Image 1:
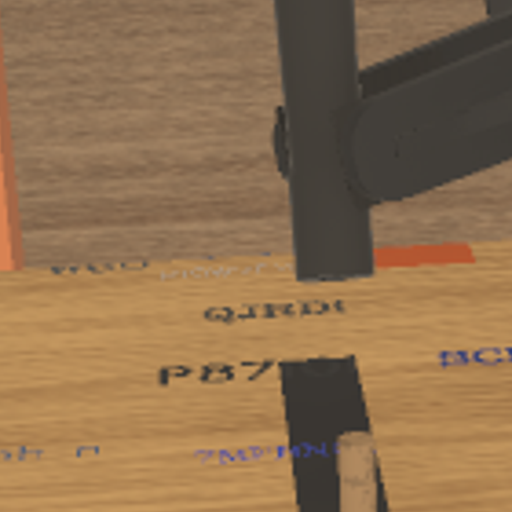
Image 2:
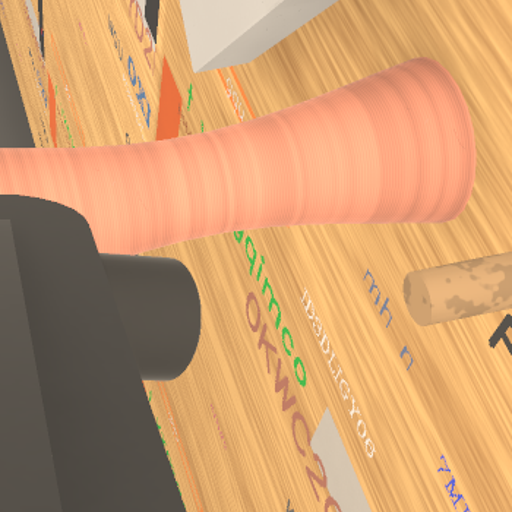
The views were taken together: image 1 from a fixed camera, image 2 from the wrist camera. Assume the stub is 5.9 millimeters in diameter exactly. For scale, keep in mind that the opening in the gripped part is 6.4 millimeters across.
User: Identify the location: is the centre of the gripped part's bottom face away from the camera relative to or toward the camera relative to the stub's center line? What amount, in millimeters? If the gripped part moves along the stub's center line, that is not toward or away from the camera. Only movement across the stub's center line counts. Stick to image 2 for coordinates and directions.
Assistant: Toward, 1.6 mm
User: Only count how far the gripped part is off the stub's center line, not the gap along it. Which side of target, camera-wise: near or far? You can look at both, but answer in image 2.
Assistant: Near.
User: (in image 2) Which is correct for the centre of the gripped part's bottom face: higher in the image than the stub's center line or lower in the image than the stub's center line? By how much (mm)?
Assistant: Higher, 3.1 mm
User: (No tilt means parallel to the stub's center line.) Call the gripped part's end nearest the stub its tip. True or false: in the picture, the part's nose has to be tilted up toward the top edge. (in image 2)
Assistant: True
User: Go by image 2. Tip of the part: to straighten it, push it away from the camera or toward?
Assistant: Toward
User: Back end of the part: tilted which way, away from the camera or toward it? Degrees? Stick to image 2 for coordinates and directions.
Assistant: Toward the camera, 21°
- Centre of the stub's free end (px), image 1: (355, 439)
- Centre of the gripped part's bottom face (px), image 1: (335, 278)
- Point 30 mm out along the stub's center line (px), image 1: (348, 264)
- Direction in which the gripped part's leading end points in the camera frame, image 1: [0.08, 1.00, -0.02]
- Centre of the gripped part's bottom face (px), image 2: (168, 319)
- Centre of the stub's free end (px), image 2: (417, 298)
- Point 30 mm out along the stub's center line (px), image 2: (141, 354)
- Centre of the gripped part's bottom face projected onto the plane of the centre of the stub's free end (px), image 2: (417, 269)
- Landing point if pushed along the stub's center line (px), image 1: (342, 433)
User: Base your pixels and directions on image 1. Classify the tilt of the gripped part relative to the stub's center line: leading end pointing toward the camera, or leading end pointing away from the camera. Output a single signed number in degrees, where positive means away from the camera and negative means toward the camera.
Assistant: -24
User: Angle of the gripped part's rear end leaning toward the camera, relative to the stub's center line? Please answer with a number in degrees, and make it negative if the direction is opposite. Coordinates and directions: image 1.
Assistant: -24
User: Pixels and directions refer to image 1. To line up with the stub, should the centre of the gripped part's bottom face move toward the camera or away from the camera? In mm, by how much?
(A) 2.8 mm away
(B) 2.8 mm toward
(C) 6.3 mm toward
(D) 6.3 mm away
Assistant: B
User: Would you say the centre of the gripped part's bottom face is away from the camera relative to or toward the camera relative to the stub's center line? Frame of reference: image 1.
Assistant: Away
